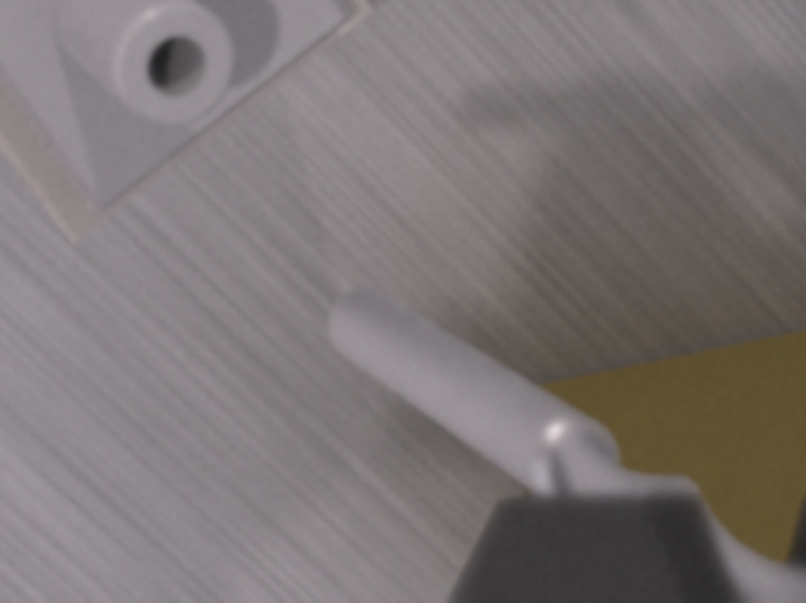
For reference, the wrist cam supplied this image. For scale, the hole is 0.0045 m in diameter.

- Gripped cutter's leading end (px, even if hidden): (360, 321)
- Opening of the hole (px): (176, 66)
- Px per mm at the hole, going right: 13.1
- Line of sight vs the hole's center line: 25°
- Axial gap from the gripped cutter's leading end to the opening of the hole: 25.6 mm
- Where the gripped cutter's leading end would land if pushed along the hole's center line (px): (211, 181)

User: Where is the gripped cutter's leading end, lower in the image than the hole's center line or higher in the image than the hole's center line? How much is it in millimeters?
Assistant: Lower, 8.9 mm

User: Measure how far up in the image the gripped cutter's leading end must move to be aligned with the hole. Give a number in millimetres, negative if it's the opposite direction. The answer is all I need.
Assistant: 8.9

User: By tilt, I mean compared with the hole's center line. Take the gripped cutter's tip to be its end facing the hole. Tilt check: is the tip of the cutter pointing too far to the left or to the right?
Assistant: right

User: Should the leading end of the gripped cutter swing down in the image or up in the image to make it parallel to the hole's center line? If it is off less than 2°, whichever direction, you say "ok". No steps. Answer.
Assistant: Up

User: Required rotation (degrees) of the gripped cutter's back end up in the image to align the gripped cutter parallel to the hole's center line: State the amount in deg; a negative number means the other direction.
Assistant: -9
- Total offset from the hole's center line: 9.3 mm
